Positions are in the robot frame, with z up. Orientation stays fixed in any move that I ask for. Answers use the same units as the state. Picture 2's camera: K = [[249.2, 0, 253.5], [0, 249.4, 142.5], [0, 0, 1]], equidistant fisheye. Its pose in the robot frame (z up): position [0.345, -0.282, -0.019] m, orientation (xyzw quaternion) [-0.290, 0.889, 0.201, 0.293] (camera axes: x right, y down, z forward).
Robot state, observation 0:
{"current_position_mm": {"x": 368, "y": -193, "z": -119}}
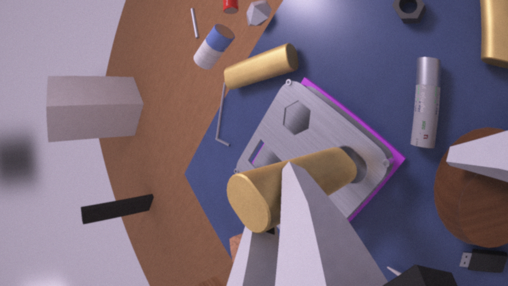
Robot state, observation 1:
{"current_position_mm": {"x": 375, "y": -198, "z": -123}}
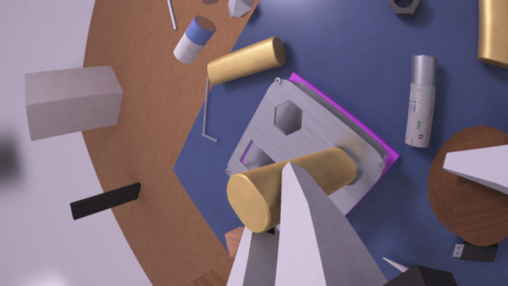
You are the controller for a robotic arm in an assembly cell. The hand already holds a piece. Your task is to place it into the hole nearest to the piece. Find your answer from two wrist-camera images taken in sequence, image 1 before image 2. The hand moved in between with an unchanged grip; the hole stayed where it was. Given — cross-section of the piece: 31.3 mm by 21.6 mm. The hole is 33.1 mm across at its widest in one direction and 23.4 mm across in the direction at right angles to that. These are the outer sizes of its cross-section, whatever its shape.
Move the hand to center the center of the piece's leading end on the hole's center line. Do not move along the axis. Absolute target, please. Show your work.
Now at {"x": 375, "y": -198, "z": -123}
Move by {"x": -2, "y": 1, "z": 0}
x: 375 - 2 = 373
y: -198 + 1 = -197
z: -123 + 0 = -123
=> {"x": 373, "y": -197, "z": -123}
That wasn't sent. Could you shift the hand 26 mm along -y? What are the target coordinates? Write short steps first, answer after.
Now at {"x": 375, "y": -198, "z": -123}
Move by {"x": 0, "y": -26, "z": 0}
x: 375 + 0 = 375
y: -198 - 26 = -224
z: -123 + 0 = -123
=> {"x": 375, "y": -224, "z": -123}
